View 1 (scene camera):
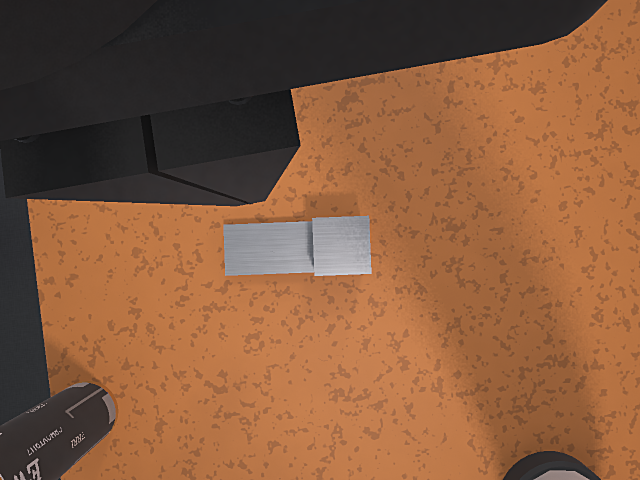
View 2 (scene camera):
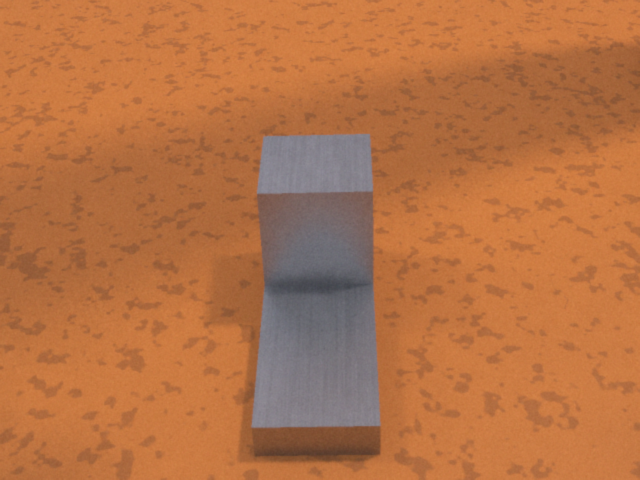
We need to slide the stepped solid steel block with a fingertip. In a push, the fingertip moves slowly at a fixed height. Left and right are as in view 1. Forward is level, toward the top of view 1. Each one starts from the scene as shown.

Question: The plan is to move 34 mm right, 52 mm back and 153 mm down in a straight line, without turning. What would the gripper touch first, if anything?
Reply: The stepped solid steel block

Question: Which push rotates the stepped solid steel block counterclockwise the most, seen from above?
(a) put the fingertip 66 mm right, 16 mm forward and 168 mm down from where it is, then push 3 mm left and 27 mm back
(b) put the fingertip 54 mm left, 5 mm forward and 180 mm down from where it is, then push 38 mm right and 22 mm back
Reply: (b)

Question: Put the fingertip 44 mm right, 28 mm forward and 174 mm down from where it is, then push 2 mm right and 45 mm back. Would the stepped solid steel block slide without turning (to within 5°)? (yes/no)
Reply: no

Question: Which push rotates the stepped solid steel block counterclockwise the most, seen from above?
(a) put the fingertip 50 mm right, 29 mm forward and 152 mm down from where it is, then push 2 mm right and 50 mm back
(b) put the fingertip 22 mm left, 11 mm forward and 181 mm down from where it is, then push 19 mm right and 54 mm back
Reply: (b)

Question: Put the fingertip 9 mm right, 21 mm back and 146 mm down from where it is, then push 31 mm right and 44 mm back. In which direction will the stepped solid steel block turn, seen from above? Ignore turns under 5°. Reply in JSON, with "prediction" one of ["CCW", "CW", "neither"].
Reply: {"prediction": "CCW"}

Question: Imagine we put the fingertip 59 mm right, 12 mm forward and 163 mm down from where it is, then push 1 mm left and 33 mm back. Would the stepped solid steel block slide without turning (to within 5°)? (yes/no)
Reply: no

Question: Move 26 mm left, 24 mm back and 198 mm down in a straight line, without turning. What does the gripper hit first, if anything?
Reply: The stepped solid steel block
